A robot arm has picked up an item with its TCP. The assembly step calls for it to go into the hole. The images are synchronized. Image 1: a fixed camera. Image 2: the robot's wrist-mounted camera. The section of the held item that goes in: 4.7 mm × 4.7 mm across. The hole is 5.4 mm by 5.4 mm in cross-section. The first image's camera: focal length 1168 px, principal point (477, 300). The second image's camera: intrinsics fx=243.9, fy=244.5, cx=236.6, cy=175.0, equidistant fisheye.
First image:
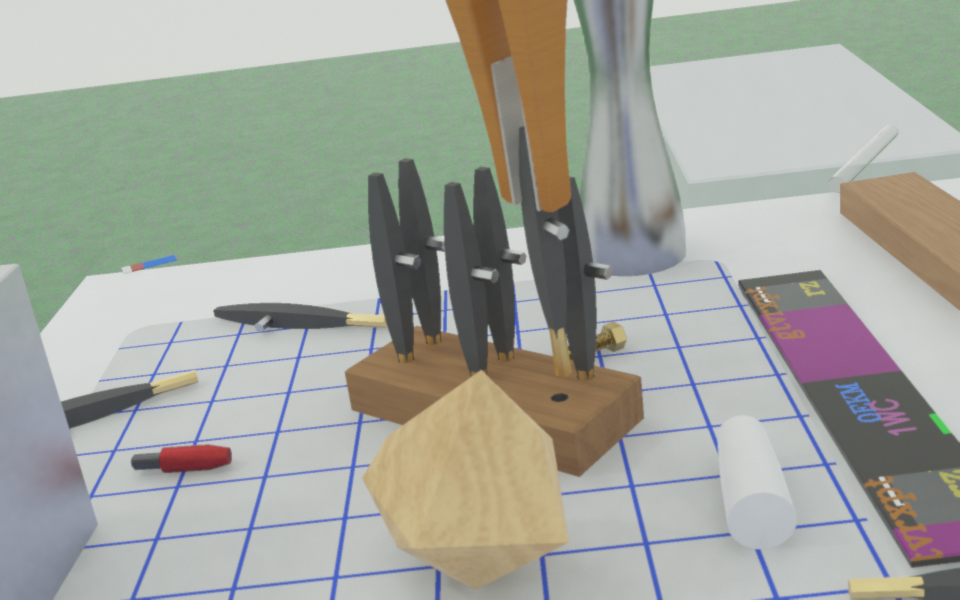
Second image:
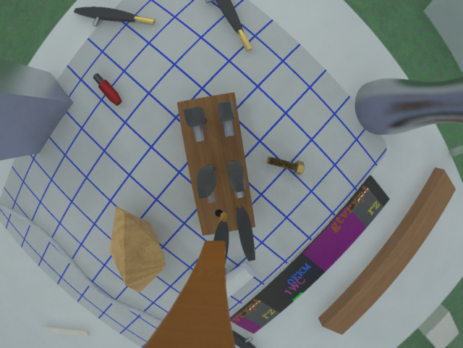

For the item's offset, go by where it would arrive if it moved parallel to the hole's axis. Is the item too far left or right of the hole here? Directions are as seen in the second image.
right
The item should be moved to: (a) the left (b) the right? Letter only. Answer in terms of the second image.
a
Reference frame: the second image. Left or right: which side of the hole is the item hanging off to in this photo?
right
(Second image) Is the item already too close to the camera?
Yes
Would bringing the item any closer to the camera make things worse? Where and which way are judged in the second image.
Yes
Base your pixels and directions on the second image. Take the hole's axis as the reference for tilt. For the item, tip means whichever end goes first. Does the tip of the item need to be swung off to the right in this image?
No.
